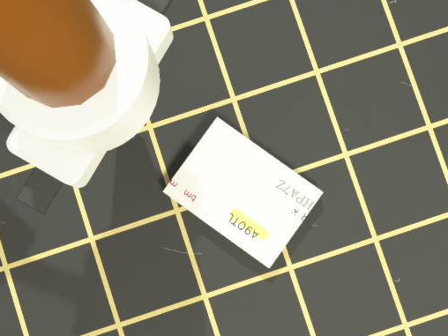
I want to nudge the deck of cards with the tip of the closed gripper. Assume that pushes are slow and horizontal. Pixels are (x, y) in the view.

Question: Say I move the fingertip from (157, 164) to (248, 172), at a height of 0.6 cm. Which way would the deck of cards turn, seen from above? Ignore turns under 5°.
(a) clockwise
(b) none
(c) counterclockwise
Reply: a
